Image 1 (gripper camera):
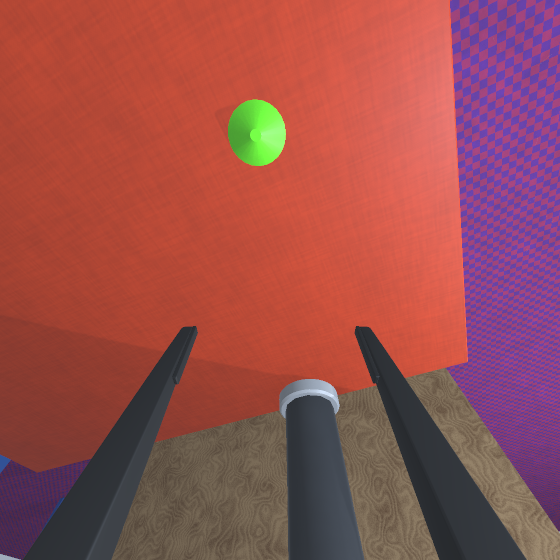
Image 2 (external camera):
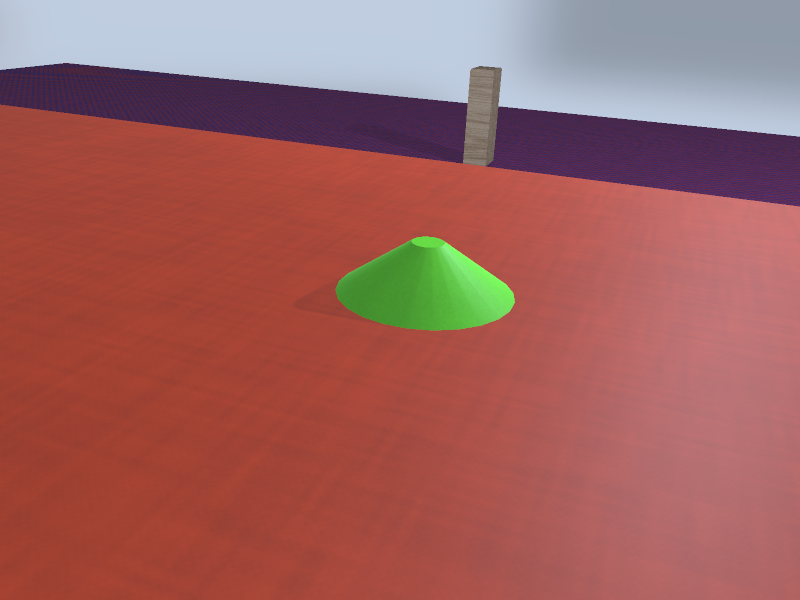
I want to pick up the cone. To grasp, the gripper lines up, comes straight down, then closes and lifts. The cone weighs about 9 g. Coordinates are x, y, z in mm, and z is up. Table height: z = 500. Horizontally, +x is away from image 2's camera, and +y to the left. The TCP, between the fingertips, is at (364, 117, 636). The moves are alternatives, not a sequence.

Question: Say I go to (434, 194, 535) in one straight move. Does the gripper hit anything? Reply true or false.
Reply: false

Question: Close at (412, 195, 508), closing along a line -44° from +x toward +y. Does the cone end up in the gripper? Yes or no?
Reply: No

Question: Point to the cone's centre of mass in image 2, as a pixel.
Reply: (426, 276)
